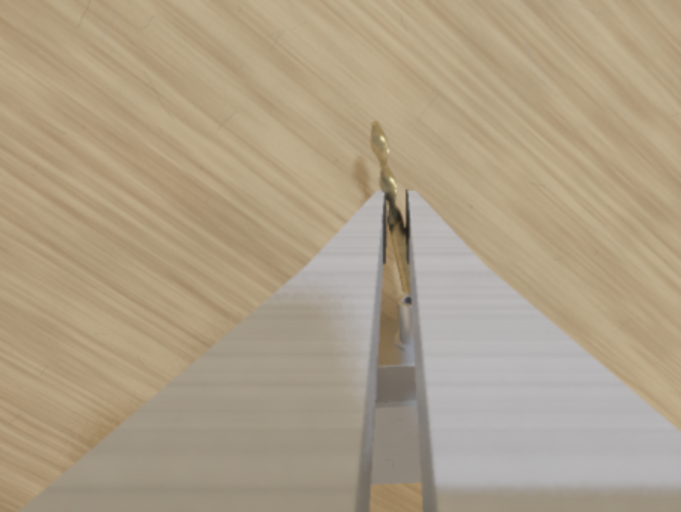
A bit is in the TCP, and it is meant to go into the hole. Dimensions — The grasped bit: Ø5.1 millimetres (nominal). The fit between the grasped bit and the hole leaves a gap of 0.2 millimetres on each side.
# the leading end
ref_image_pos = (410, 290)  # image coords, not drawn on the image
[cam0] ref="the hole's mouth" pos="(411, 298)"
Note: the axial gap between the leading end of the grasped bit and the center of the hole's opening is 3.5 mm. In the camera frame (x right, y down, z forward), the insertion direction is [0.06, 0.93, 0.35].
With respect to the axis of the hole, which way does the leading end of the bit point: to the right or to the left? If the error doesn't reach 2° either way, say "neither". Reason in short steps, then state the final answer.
Leading end at (410, 290)
50 mm back along its center line: (379, 146)
If it were straight, that would be at (402, 141)
The difference has a component of 22.6 px to the left
At about 3.42 px/mm, that's 22.6 / 3.42 = 6.6 mm
Its tail end leans asin(6.6 / 50) = 8° that way, so its leading end points to the right
Answer: Right
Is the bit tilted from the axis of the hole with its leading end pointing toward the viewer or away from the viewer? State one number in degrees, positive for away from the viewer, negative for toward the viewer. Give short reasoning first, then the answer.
If it were straight, the bit would be seen about 60° from end-on
It's seen about 57° from end-on
Its tail end leans 60 - 57 = 3° toward the viewer, so its leading end points away from the viewer
Answer: 3
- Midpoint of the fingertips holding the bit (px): (396, 211)
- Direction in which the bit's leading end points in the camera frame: [0.19, 0.90, 0.40]
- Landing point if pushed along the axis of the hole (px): (410, 299)
